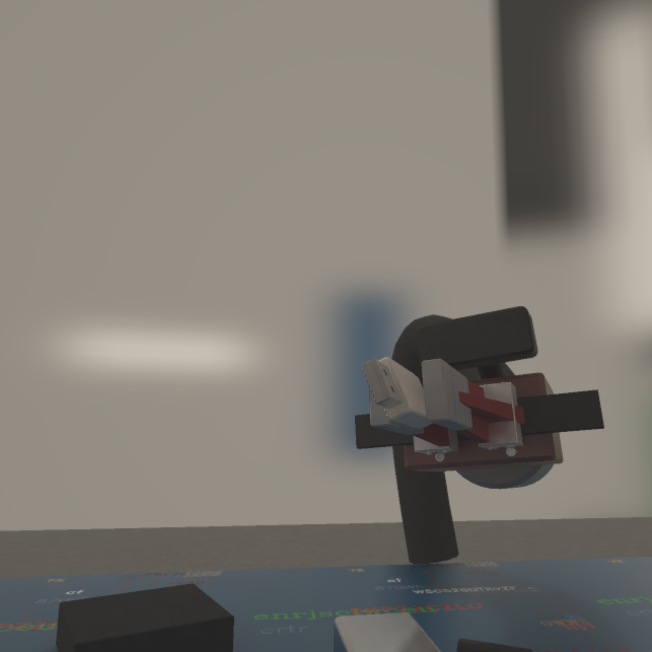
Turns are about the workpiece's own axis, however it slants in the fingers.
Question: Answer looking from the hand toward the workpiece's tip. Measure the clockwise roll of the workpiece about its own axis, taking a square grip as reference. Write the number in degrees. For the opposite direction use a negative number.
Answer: 19

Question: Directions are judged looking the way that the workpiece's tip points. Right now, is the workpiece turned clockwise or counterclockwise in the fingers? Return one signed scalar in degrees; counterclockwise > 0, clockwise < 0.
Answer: -19

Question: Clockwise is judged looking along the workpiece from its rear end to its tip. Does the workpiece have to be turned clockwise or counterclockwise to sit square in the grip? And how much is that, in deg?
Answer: counterclockwise, 19 deg
